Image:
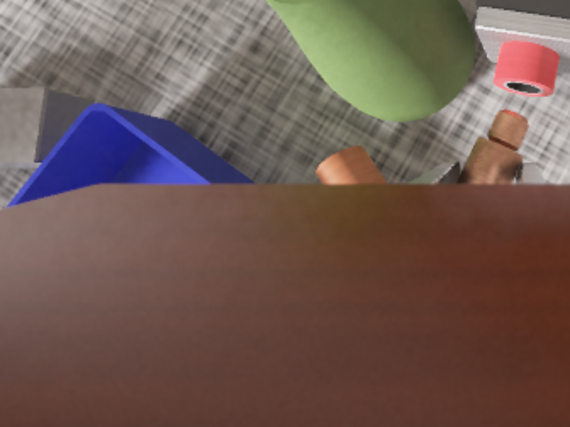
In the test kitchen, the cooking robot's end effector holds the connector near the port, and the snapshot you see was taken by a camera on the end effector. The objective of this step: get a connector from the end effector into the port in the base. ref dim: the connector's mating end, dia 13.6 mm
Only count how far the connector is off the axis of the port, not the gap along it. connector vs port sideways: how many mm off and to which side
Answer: 1 mm, left
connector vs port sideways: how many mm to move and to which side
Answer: 1 mm, right
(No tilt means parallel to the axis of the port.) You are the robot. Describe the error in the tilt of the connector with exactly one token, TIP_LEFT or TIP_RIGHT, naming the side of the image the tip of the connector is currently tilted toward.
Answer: TIP_RIGHT
